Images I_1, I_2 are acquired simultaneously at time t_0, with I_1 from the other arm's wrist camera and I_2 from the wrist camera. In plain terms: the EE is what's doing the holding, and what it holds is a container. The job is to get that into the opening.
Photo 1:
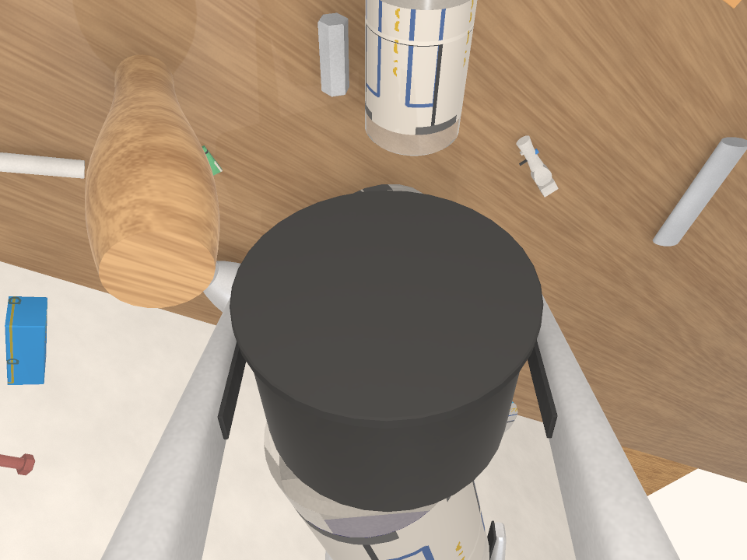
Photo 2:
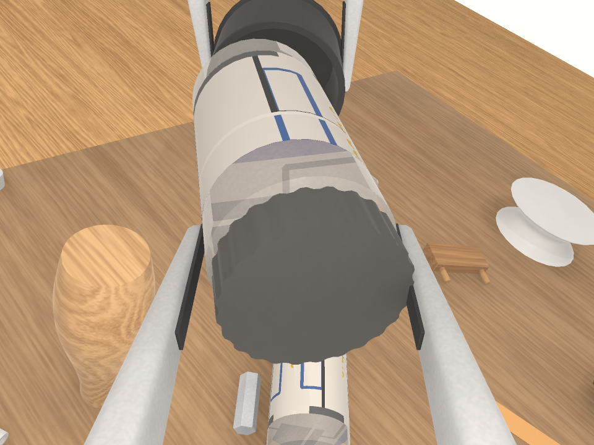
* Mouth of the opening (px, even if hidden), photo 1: (386, 396)
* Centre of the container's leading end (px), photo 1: (356, 414)
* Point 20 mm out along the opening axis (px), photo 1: (386, 443)
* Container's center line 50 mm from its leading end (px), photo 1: (398, 507)
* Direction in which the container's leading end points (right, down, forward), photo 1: [-0.22, -0.68, -0.70]
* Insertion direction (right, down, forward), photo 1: [-0.02, -0.70, -0.72]
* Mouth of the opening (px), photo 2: (275, 92)
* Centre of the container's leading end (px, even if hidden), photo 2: (255, 99)
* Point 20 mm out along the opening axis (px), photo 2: (273, 117)
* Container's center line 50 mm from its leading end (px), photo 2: (279, 176)
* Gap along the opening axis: 6.7 mm
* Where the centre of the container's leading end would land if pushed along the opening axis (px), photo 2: (257, 91)
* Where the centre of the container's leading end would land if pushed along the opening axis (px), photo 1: (354, 397)
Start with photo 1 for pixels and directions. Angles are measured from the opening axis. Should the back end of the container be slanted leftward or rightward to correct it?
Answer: It should be slanted leftward.
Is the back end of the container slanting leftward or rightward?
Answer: It slants rightward.
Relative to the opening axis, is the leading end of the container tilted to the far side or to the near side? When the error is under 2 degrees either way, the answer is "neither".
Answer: neither
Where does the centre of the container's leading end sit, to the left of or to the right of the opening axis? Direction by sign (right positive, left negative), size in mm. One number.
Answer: -6.8
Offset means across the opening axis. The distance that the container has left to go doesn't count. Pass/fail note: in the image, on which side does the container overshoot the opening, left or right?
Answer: Left
